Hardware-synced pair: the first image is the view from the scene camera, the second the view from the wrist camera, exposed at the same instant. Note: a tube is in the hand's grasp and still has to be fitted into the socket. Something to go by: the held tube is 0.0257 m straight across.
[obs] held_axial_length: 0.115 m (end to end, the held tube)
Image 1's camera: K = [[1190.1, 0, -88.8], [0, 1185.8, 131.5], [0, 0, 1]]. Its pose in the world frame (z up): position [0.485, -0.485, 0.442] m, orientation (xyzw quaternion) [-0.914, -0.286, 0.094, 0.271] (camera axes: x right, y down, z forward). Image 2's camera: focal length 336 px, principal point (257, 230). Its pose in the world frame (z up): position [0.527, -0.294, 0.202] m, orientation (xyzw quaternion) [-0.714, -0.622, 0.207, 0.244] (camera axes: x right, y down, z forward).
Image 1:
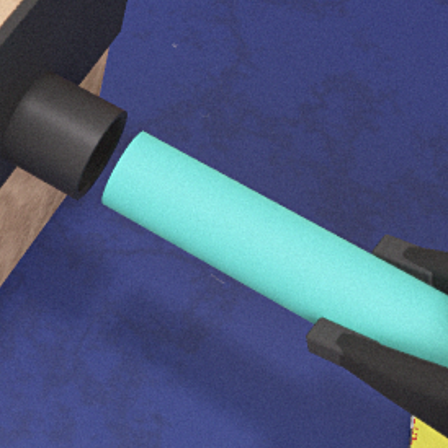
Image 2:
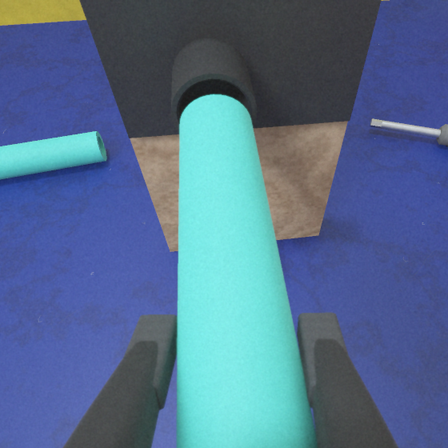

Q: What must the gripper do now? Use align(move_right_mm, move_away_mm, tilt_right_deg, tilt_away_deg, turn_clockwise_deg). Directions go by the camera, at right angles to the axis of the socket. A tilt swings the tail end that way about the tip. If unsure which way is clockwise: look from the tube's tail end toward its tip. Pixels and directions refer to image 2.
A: align(0.0, 0.0, 0, 0, 0)

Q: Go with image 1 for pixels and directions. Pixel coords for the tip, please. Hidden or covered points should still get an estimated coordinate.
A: (123, 167)

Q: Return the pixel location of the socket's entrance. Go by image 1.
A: (101, 155)

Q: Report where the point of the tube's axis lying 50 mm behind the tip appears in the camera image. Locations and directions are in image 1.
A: (271, 249)

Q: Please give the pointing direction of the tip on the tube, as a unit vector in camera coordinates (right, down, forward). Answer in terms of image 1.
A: [-0.81, -0.48, 0.33]

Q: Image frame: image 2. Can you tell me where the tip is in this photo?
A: (216, 127)

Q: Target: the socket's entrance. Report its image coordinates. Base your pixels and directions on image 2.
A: (214, 115)

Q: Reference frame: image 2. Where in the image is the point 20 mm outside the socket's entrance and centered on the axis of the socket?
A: (218, 149)

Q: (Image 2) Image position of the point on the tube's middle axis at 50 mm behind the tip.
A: (227, 239)

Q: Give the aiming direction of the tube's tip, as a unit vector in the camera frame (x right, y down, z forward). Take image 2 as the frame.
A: [-0.13, -0.79, 0.60]

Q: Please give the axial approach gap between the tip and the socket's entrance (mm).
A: 7.8 mm

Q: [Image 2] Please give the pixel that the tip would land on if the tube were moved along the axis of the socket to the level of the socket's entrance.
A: (215, 115)

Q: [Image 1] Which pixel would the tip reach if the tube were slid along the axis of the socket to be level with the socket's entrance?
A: (101, 155)
